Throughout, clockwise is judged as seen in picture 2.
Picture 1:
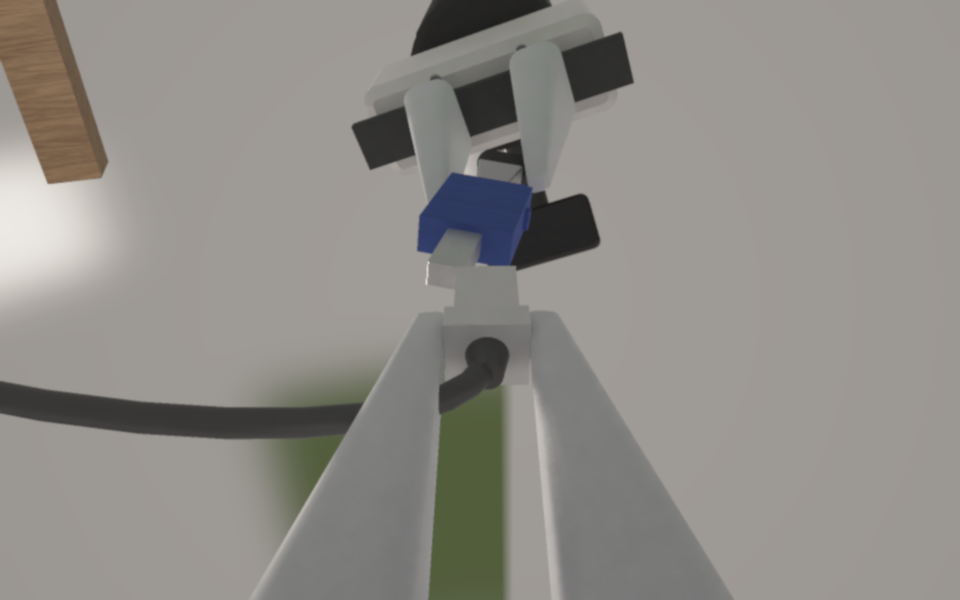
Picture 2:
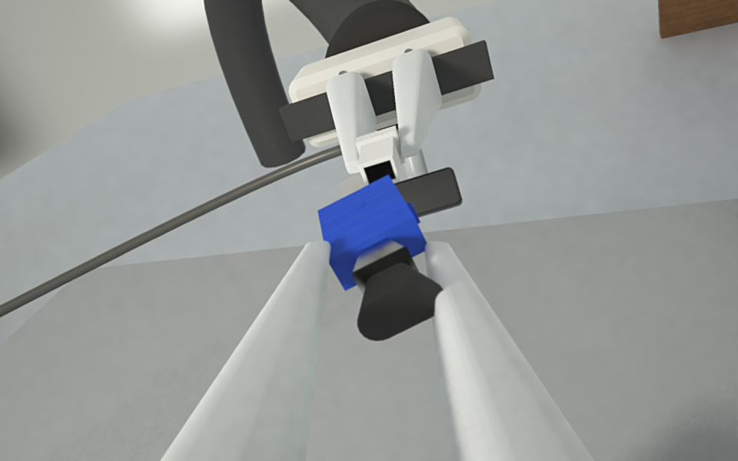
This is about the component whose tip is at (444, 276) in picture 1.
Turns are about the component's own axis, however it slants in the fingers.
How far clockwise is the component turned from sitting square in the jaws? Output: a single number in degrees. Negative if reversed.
-25
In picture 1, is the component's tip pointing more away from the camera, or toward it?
Toward
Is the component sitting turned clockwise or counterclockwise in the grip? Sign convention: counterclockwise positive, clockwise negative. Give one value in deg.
25
